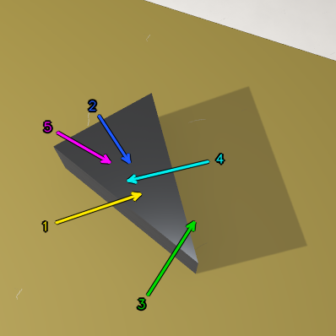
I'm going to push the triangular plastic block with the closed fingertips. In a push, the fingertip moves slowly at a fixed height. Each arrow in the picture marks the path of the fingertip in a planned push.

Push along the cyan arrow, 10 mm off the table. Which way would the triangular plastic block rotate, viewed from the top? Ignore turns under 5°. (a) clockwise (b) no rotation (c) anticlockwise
b
